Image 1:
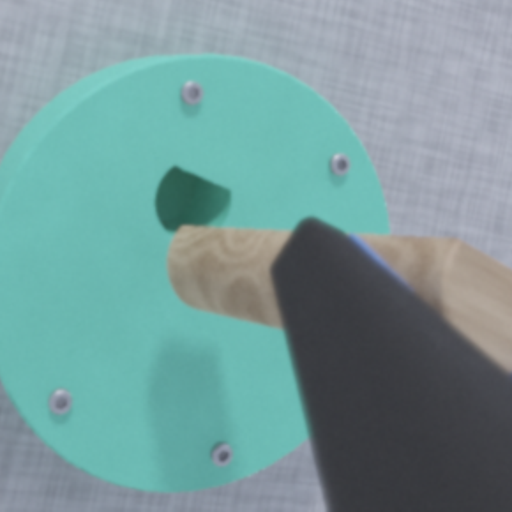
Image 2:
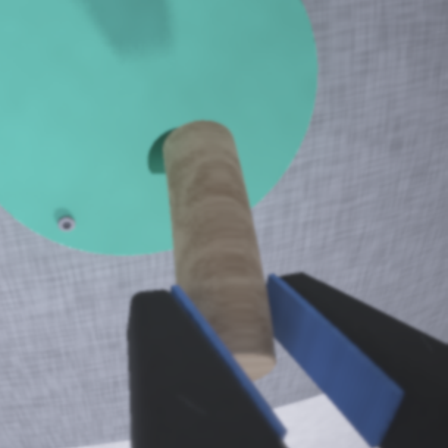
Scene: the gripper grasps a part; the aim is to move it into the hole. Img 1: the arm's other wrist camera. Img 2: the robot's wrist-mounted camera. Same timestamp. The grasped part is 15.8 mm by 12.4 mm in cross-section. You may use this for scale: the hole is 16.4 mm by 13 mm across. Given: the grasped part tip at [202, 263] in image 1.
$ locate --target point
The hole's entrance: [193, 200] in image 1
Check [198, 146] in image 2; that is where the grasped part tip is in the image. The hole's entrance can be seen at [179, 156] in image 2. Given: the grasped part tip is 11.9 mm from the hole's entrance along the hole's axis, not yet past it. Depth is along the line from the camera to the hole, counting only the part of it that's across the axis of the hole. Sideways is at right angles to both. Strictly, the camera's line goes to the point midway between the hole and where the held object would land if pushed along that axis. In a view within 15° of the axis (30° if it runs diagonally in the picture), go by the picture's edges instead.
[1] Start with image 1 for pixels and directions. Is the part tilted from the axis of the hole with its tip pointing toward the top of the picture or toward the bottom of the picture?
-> Down

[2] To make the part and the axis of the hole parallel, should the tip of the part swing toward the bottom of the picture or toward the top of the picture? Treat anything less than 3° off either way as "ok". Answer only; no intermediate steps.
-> Up

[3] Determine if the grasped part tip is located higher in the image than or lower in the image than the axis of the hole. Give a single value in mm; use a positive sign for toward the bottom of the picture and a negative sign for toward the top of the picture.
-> 9.3

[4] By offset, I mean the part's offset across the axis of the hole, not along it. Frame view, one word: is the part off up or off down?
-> down

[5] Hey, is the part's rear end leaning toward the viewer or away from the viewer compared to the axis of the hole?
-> Away
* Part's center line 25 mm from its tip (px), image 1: [311, 277]
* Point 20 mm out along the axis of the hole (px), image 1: [245, 225]
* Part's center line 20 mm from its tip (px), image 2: [211, 220]
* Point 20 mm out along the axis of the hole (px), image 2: [203, 204]
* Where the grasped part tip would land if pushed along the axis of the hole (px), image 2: [184, 121]
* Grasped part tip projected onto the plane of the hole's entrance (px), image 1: [176, 244]

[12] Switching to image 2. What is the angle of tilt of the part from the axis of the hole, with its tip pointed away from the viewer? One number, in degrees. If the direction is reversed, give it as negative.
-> -10

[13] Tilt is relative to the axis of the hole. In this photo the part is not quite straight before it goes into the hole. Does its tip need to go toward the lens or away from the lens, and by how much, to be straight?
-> Away from the lens, 10°
